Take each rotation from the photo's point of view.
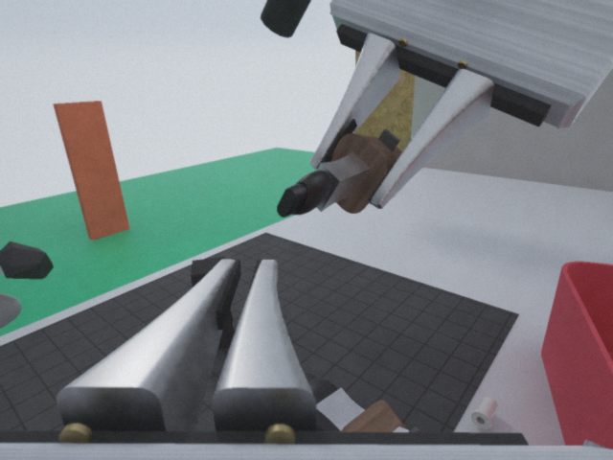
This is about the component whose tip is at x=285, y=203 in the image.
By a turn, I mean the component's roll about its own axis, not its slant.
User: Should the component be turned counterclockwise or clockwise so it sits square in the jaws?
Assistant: Counterclockwise
